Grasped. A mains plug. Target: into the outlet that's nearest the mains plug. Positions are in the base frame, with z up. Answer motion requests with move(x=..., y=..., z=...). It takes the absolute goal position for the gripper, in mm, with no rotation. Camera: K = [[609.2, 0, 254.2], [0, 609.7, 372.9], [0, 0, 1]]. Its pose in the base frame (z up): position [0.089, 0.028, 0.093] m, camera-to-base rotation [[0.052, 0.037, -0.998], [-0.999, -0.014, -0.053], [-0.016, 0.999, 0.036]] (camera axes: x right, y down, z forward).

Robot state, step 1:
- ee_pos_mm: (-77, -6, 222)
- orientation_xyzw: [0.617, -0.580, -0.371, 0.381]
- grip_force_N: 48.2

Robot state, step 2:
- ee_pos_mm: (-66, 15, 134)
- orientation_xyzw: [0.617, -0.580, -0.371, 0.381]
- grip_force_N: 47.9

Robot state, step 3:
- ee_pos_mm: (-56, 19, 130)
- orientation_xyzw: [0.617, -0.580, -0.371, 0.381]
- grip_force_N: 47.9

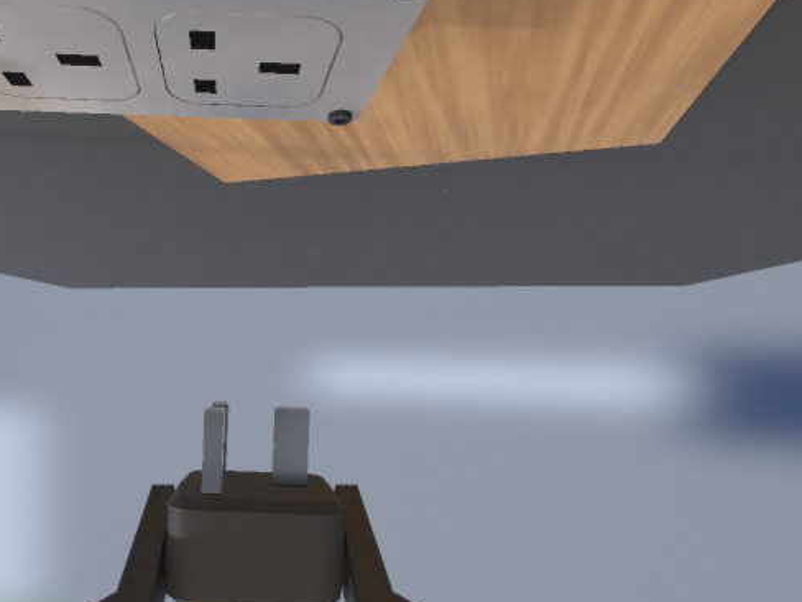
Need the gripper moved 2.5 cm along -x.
move(x=-81, y=19, z=130)

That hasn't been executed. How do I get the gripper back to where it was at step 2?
move(x=-66, y=15, z=134)
